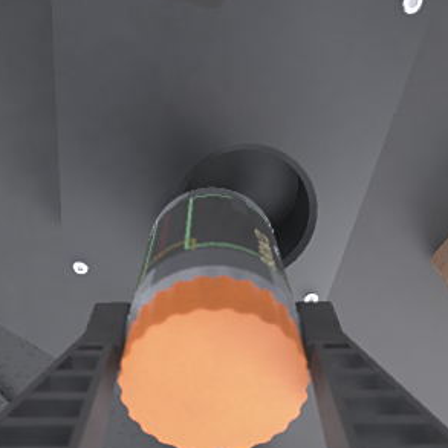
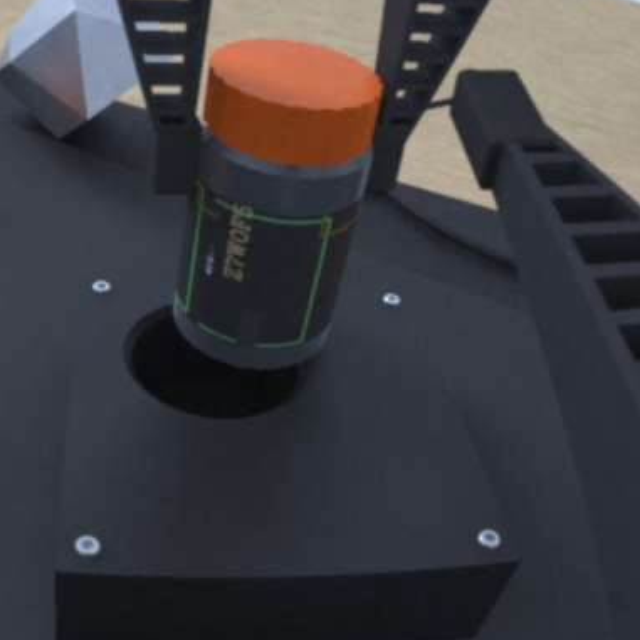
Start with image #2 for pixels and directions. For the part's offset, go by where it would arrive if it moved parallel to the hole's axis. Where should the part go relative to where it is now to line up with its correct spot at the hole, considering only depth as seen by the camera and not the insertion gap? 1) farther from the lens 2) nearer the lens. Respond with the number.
2
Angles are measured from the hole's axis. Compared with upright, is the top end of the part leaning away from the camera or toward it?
toward
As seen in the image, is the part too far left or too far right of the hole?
Too far right
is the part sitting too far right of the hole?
yes
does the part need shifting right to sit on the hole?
no
